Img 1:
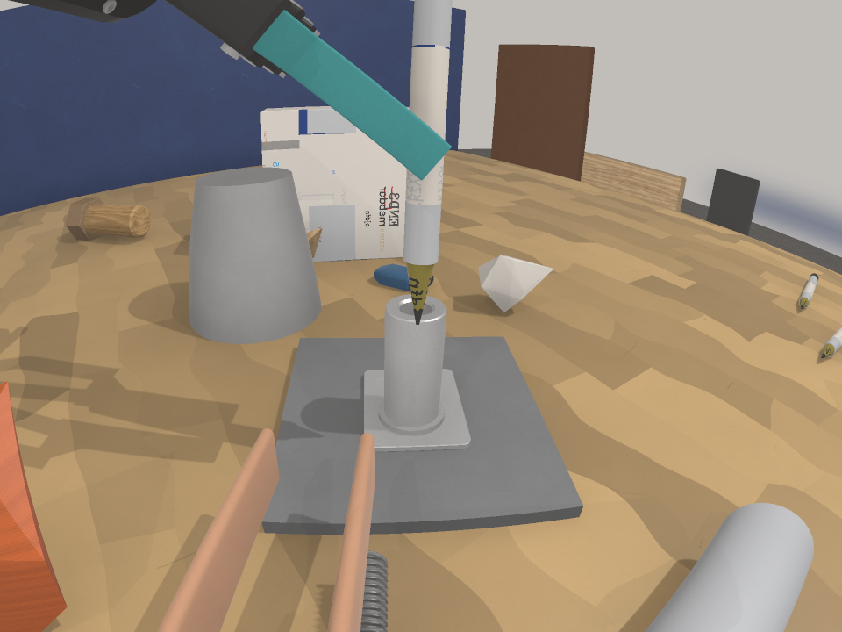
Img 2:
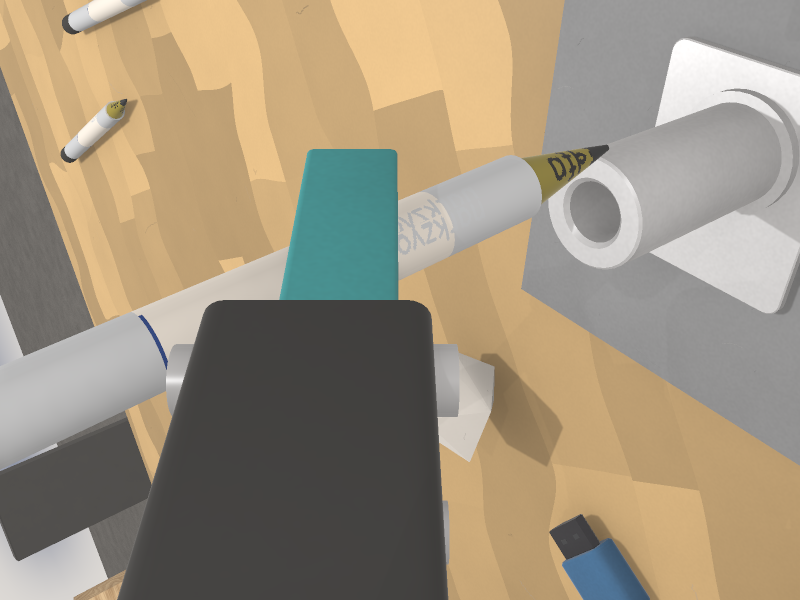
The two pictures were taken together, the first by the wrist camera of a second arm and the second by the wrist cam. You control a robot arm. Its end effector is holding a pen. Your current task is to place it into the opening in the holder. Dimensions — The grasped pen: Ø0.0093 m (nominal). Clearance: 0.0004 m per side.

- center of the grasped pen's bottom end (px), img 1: [417, 324]
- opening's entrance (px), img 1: [416, 306]
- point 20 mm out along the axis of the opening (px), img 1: [418, 243]
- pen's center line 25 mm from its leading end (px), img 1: [421, 237]
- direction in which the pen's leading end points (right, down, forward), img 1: [-0.05, 0.92, 0.39]
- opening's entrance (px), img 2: [591, 213]
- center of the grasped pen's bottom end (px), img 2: [606, 147]
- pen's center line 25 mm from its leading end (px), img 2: [484, 202]
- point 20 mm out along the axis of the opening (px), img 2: [501, 251]
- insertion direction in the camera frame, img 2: [0.78, -0.33, 0.54]
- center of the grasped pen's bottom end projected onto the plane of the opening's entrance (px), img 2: [607, 147]
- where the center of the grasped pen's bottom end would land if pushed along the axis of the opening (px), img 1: [417, 324]
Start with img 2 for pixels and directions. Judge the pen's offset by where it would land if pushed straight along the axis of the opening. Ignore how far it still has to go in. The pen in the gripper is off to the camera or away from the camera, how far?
To the camera, 7.8 mm.
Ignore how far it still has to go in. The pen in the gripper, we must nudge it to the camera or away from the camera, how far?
Away from the camera, 7.8 mm.
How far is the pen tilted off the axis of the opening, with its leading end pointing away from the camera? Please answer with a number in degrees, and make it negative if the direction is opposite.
-3
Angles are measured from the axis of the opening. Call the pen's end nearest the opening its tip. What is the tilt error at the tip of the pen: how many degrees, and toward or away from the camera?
3° toward the camera
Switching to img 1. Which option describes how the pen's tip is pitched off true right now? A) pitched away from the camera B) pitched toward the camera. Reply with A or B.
B
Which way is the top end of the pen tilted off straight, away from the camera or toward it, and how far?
Away from the camera, 4 degrees
